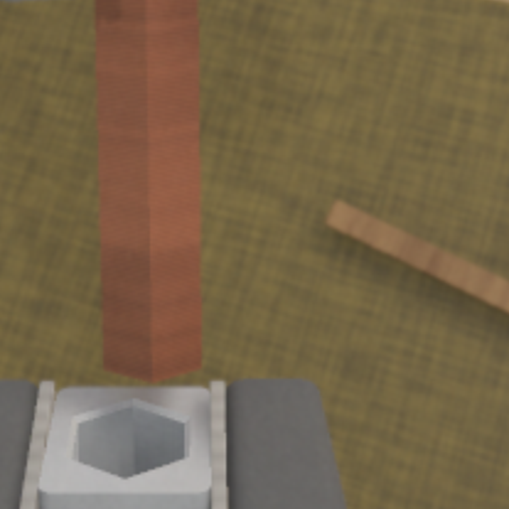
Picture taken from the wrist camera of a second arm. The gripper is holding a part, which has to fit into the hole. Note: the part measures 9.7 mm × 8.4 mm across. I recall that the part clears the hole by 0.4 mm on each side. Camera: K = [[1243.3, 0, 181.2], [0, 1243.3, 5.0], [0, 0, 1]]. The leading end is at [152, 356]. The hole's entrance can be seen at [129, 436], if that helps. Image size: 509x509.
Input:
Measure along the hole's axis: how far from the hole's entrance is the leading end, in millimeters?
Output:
4.2 mm
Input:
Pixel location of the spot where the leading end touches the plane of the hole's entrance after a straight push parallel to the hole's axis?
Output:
[153, 399]
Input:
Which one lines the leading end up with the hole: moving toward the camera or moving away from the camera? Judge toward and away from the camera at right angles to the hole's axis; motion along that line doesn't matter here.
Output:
Toward
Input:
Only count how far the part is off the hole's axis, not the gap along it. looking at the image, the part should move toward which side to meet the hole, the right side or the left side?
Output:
the left side
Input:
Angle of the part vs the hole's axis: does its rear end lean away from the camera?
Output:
Yes
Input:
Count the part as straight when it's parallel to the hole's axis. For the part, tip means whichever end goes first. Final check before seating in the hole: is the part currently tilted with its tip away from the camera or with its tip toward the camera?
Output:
It is tilted with its tip 3° toward the camera.
